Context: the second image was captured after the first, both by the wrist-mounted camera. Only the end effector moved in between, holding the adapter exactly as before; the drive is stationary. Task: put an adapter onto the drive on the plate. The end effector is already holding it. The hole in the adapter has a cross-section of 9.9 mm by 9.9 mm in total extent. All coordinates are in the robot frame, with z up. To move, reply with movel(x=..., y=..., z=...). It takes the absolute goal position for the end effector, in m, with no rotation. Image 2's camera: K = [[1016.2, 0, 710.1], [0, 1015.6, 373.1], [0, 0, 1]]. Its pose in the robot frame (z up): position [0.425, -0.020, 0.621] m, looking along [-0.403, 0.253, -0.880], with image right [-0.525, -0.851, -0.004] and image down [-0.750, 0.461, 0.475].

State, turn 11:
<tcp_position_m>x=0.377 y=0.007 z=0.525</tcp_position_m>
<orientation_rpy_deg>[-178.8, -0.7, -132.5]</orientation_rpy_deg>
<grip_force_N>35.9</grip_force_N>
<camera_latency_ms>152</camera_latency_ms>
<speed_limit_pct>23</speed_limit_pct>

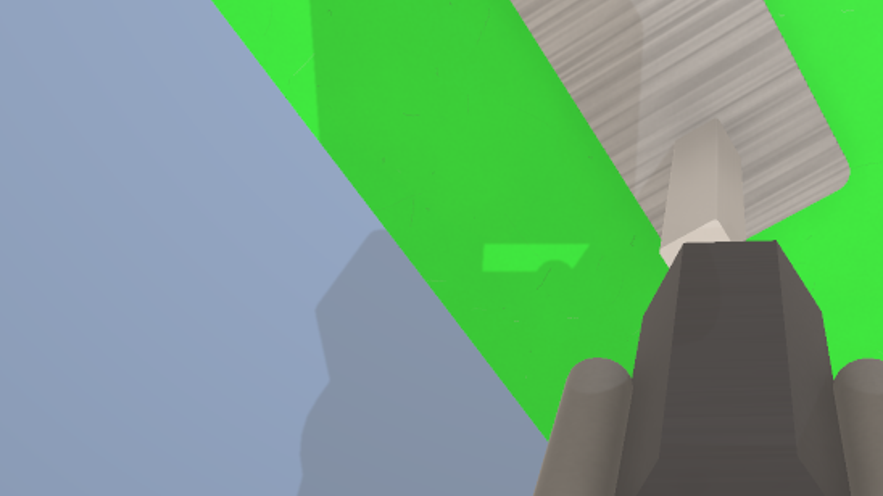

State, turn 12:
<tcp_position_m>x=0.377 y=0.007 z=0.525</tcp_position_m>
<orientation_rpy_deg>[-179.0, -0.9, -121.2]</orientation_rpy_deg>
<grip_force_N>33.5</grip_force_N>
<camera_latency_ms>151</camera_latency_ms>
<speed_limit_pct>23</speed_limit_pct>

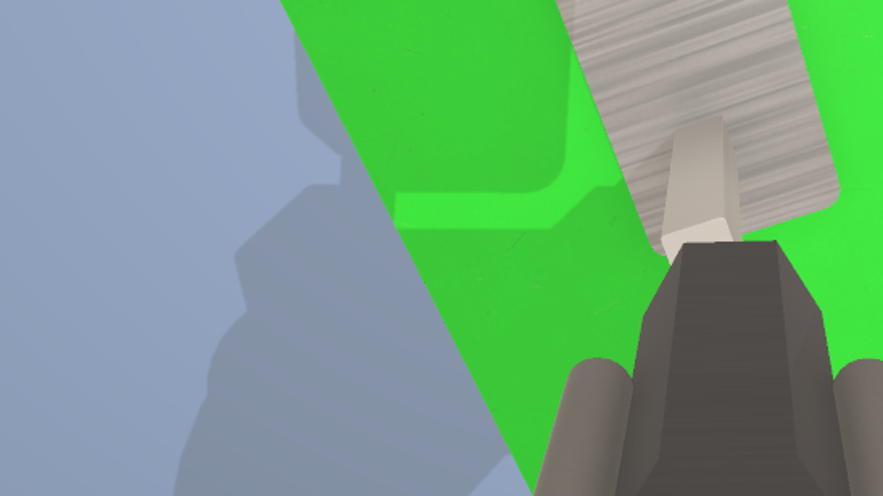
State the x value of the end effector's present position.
0.377
